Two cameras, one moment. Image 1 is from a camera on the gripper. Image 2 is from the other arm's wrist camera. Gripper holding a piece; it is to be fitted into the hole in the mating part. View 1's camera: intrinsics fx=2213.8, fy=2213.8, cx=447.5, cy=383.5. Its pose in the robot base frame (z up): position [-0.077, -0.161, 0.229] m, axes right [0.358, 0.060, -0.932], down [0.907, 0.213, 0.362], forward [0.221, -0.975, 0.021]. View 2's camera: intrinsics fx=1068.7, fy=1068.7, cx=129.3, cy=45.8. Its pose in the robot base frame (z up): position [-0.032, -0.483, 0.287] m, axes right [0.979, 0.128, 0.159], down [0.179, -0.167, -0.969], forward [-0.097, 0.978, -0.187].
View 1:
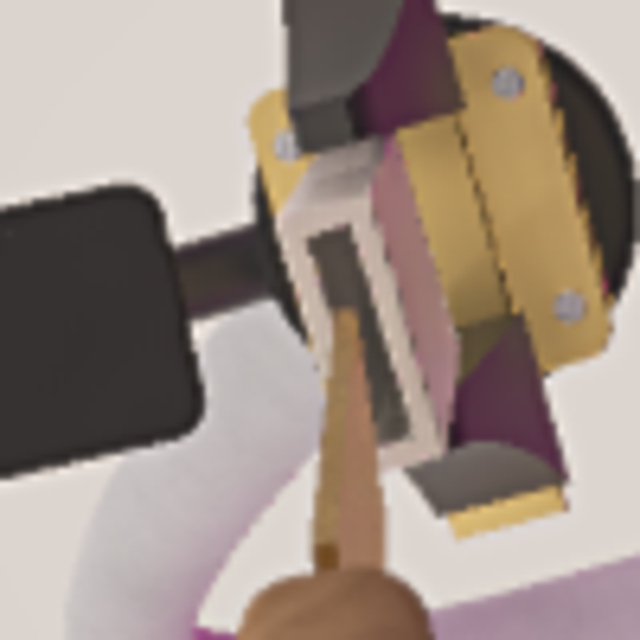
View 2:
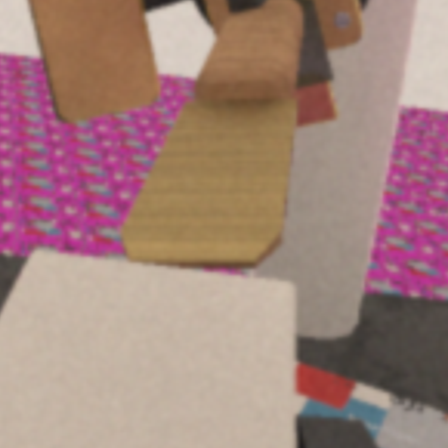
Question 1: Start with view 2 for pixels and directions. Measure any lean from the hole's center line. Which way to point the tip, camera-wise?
Away from the camera.
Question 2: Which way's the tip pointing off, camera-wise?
Toward the camera.
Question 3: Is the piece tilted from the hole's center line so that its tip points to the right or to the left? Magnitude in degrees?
left, 3 degrees
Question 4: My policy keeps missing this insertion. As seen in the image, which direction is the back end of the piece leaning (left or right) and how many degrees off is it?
Right, 3 degrees
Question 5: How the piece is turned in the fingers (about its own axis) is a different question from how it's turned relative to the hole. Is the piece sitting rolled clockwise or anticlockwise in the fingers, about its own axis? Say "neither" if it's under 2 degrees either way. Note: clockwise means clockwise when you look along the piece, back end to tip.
anticlockwise
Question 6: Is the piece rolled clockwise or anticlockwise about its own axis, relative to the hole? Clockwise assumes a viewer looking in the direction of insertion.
clockwise
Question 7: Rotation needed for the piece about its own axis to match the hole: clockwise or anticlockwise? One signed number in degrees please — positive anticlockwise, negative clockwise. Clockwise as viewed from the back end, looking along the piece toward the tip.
8
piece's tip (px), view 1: (362, 389)
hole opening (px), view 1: (361, 338)
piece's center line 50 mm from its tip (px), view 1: (351, 581)
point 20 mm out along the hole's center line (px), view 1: (344, 389)
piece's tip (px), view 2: (191, 264)
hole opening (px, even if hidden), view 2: (158, 306)
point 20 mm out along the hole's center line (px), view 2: (177, 225)
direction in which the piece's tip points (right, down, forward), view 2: [-0.18, 0.22, -0.96]
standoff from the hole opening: 10.6 mm
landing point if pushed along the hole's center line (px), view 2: (182, 311)
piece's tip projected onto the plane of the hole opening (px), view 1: (370, 362)
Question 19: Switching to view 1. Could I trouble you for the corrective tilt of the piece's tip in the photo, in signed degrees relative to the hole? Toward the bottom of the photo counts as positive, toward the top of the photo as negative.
+2°
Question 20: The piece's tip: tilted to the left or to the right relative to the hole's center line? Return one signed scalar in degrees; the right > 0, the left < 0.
-3
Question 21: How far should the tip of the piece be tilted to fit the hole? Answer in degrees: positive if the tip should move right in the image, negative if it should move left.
+3°
